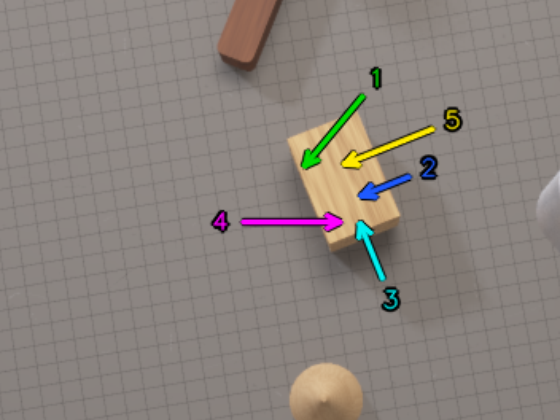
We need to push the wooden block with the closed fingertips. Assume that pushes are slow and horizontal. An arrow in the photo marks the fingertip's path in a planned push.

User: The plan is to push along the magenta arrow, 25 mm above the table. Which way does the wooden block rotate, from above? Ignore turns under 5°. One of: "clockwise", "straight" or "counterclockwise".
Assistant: counterclockwise

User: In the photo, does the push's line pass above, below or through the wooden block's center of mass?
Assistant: Below it

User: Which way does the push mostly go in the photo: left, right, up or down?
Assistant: right

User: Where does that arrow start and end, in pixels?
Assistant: From (243, 221) to (339, 222)
